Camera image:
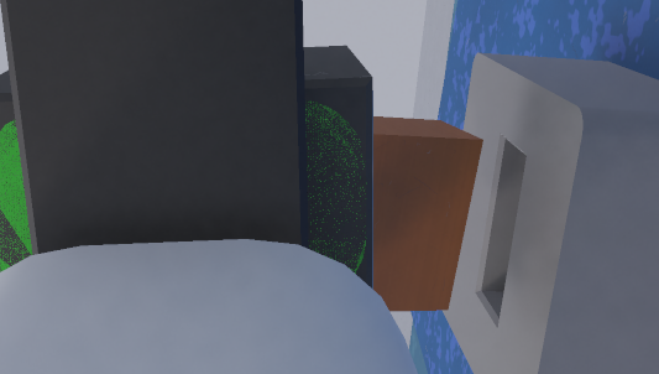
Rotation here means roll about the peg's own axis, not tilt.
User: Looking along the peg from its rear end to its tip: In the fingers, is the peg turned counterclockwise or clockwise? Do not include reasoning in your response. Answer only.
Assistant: Clockwise
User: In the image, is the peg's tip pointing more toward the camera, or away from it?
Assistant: Away
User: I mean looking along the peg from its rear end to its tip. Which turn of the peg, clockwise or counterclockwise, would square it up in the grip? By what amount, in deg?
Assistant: 2° counterclockwise
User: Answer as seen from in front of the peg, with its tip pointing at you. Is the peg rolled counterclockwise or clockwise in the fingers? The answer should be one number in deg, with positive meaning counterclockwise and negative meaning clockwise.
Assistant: 2
